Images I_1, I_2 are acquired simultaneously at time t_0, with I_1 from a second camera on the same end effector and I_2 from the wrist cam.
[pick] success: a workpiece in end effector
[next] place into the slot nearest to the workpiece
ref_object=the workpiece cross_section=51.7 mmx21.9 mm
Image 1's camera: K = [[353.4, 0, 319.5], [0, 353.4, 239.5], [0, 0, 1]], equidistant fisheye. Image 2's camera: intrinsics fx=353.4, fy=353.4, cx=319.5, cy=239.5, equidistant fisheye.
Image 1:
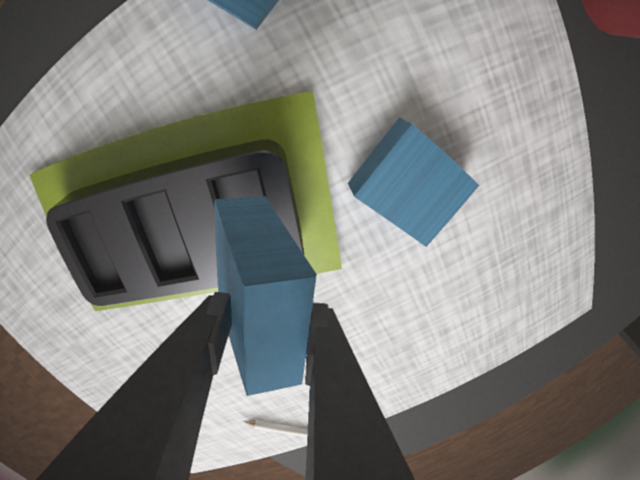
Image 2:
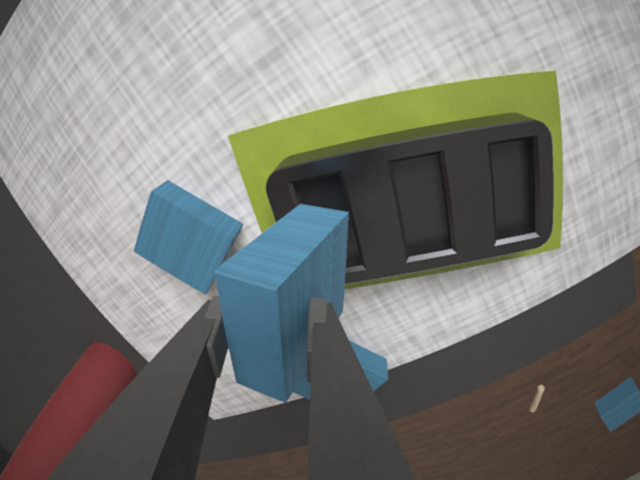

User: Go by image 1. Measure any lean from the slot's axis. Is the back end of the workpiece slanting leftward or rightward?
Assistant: It slants rightward.
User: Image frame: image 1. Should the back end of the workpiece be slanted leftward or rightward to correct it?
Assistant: It should be slanted leftward.
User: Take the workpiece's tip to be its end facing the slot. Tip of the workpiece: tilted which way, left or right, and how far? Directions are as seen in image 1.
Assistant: 16.6° to the left
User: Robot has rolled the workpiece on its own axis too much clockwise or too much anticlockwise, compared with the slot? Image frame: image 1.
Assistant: clockwise
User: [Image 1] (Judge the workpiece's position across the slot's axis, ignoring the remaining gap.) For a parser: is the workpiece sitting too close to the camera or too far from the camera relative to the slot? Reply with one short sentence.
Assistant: It is too close to the camera.
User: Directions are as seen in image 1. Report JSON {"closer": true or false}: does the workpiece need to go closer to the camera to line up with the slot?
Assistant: {"closer": false}
